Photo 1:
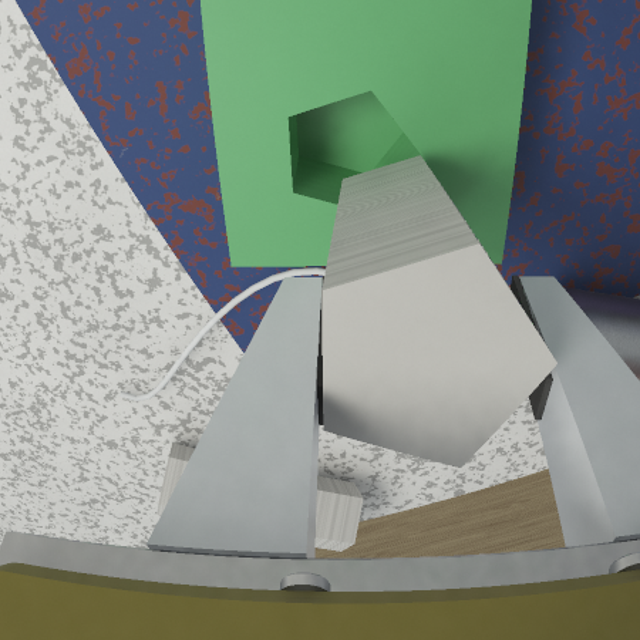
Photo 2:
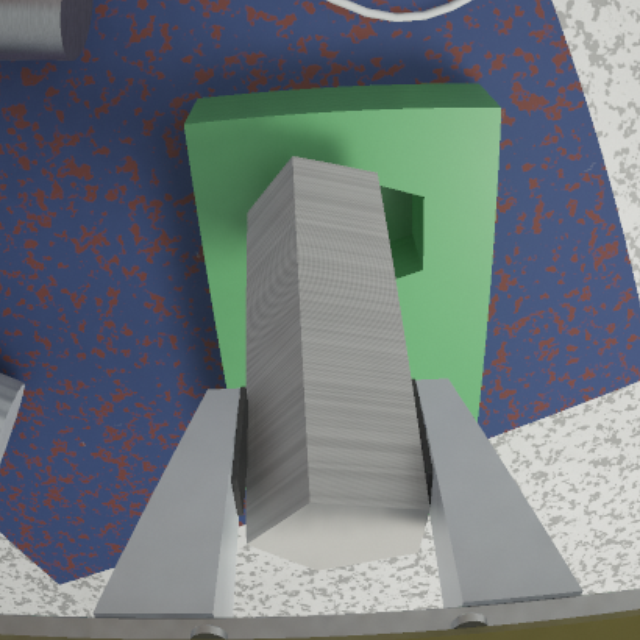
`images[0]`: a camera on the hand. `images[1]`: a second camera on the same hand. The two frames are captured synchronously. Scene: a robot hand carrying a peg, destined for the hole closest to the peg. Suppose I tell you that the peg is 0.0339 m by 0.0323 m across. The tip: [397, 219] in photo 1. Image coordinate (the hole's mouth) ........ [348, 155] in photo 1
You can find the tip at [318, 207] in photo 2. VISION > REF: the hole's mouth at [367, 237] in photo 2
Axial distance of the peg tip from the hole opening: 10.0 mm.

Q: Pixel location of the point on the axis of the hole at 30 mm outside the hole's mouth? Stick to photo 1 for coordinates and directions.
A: [348, 213]

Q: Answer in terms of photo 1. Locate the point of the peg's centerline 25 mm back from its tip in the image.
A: [403, 244]

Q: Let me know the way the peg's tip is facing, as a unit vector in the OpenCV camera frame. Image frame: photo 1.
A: [0.02, -0.26, 0.96]

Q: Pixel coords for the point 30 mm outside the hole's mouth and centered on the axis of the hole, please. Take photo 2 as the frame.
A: [377, 292]

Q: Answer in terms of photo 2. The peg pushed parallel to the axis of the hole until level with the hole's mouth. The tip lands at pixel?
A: [318, 192]

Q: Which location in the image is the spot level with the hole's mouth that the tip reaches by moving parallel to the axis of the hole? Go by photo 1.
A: [395, 200]

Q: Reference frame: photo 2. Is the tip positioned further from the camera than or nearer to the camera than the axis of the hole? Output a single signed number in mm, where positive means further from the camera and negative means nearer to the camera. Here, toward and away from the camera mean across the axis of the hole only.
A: -15

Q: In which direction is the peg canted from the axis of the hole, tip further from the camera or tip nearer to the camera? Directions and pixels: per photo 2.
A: Nearer

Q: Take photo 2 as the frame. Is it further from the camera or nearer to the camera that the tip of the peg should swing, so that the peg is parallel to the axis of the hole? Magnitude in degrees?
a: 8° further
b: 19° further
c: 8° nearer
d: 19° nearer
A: b

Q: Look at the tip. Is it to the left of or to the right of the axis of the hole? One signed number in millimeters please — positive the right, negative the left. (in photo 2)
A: -12

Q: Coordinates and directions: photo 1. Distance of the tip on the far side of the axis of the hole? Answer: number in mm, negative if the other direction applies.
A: 15

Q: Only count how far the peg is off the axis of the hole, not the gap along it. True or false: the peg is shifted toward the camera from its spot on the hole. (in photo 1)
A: False

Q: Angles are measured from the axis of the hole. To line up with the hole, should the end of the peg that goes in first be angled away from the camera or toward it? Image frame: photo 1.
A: toward

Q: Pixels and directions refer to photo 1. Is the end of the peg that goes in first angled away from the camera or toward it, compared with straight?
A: away
